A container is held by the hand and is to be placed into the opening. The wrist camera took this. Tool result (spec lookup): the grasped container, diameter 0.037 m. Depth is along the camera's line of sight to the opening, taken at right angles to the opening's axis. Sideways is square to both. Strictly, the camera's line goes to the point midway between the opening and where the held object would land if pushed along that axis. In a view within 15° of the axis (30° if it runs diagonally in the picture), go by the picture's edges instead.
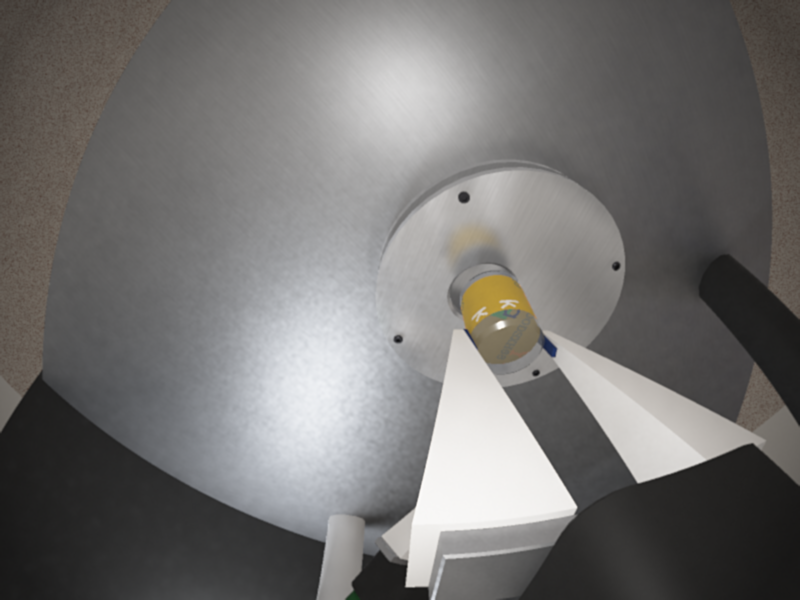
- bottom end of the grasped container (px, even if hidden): (490, 295)
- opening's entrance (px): (483, 295)
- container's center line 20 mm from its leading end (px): (498, 317)
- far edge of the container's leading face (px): (497, 315)
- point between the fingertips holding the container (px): (501, 333)
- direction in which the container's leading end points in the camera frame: [0.01, -0.59, 0.81]
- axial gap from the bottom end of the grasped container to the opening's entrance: 11.7 mm
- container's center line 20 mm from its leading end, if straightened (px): (497, 317)
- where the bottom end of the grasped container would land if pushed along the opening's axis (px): (486, 284)
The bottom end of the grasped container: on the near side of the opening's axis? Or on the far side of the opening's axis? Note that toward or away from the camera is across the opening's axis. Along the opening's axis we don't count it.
near side
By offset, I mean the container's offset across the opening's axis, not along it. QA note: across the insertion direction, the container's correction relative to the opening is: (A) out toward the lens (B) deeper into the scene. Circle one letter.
B
